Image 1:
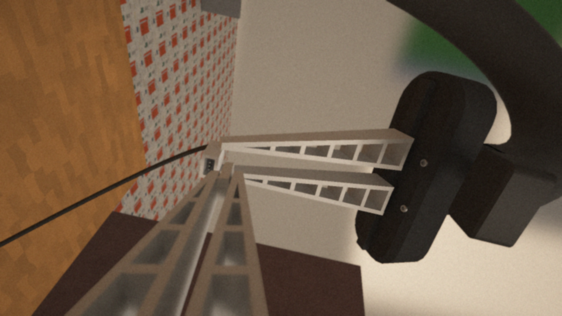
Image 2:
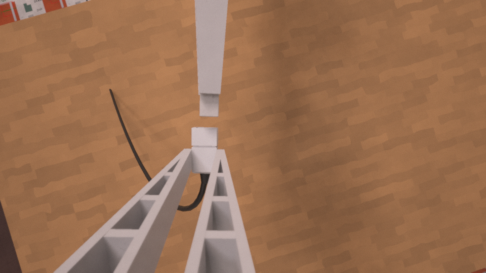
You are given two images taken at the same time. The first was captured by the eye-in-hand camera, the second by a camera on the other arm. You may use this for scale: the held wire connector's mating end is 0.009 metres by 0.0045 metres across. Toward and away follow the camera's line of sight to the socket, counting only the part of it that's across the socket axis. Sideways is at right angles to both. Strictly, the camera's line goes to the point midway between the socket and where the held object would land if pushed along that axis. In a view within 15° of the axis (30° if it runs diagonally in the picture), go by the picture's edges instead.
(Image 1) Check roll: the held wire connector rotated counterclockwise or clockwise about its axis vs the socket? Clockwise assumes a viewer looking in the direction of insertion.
counterclockwise

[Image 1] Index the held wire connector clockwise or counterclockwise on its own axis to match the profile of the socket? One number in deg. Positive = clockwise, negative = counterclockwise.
7

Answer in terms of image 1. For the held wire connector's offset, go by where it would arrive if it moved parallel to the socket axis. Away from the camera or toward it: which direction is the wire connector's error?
Toward the camera.

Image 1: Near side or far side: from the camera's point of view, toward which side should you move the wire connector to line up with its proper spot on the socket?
Far side

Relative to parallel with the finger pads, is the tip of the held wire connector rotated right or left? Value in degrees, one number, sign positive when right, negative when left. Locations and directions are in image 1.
0

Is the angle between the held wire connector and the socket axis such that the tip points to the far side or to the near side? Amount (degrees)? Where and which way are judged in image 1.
far side, 1 degree

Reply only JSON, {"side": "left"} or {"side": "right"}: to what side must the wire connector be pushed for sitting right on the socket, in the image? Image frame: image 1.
{"side": "left"}

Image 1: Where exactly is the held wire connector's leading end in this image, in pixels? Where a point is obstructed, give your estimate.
[229, 170]

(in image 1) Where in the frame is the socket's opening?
[208, 167]

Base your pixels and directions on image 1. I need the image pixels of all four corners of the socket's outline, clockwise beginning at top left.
[204, 157], [215, 159], [212, 176], [202, 174]

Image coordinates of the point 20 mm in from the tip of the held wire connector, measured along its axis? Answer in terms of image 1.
[222, 189]

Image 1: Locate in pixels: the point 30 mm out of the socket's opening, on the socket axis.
[193, 196]

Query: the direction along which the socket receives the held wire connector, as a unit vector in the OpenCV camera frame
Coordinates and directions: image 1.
[-0.03, -0.37, 0.93]

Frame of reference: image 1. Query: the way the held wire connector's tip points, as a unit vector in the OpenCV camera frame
[-0.03, -0.35, 0.93]

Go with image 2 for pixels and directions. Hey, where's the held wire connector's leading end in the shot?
[209, 116]

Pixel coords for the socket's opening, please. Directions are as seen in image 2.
[205, 127]

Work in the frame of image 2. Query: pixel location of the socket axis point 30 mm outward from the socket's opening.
[205, 70]

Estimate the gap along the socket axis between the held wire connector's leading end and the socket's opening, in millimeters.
6 mm

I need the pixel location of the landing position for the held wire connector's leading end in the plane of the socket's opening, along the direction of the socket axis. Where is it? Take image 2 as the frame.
[208, 128]

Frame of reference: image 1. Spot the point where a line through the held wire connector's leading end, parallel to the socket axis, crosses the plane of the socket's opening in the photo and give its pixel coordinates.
[230, 165]

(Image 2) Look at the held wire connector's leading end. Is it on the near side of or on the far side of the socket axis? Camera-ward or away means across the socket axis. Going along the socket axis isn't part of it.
near side
